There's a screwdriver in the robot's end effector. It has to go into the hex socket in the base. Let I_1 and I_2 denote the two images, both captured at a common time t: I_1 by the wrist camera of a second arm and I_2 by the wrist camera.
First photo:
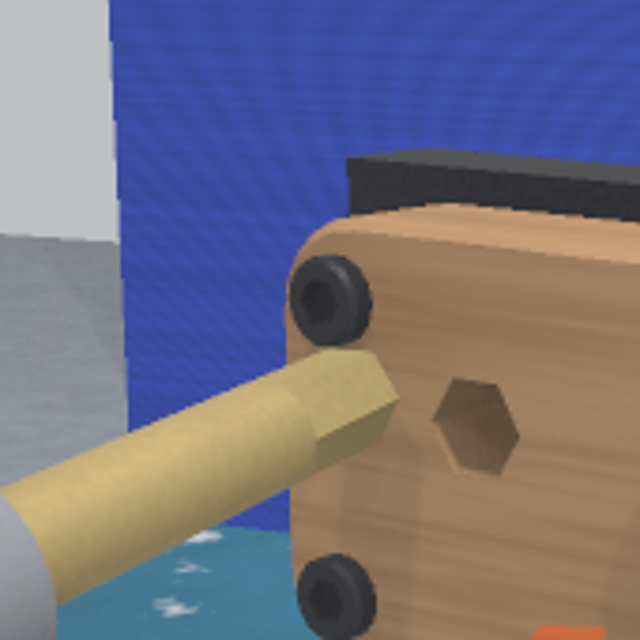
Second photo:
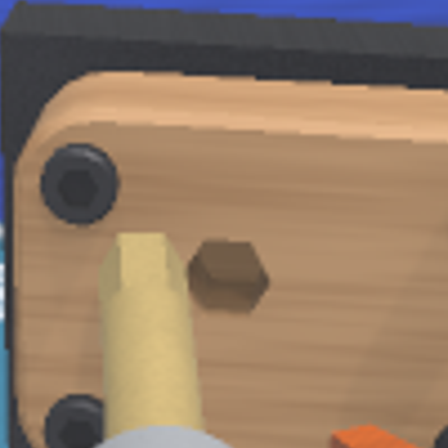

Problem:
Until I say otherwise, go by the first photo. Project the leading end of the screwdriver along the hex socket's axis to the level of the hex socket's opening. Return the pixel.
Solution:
(400, 382)

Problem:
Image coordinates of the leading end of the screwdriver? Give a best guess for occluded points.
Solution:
(357, 393)

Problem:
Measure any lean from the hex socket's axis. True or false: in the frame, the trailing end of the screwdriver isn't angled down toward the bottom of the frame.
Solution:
False

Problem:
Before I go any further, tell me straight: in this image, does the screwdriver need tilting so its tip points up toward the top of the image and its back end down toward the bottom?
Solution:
No

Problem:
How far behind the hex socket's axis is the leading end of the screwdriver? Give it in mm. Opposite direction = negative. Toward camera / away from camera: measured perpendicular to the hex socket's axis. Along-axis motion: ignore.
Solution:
5

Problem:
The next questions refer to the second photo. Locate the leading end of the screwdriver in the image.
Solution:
(141, 266)

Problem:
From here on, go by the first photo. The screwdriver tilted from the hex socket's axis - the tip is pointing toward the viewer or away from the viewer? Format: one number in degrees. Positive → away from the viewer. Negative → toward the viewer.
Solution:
7

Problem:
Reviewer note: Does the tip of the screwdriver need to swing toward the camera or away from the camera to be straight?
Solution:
The tip needs to swing 7° toward the camera.

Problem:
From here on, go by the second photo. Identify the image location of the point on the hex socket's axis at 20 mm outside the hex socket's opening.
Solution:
(201, 380)

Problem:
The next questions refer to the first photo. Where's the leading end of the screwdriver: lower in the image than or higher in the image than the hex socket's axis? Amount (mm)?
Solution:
4 mm higher

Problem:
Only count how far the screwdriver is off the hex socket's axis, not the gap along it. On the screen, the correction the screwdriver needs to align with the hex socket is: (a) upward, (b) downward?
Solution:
(b) downward

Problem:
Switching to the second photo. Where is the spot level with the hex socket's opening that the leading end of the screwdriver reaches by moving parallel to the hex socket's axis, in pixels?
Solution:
(148, 246)

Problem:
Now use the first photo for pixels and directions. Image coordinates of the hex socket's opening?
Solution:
(475, 428)

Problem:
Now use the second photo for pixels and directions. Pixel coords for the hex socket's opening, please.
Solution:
(226, 279)

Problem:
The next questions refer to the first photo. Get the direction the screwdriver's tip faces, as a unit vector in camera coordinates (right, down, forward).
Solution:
[0.44, -0.31, 0.85]

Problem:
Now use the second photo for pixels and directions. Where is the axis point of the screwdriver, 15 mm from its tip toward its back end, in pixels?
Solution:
(149, 356)

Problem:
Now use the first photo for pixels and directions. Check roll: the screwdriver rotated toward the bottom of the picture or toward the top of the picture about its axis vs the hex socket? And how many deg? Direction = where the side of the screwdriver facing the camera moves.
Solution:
2° up

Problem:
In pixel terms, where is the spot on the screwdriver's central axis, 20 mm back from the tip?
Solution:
(166, 483)

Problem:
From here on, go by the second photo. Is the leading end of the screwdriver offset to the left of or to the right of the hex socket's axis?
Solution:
left

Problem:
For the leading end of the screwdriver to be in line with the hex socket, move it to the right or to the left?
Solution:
right
